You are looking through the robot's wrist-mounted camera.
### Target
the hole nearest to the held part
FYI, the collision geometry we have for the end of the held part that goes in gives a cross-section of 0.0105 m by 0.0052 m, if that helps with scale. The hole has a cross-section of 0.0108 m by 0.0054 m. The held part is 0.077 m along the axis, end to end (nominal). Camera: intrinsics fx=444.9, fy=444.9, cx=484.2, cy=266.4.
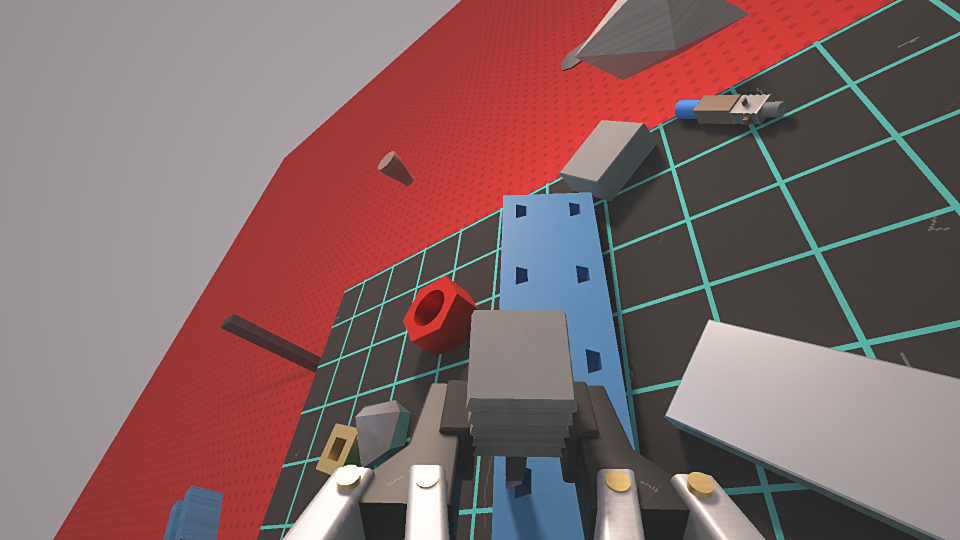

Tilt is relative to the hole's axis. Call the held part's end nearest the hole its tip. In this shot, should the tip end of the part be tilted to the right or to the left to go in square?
It should be tilted to the right.

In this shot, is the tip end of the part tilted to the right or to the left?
It's tilted to the left.

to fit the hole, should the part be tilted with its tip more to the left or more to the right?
right

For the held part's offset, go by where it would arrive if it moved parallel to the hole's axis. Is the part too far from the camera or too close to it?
Too far from the camera, by 2.8 mm.

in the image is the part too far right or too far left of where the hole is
too far left

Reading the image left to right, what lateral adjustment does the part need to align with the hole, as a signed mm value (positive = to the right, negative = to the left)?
+2.9 mm

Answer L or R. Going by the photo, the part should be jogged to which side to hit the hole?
R
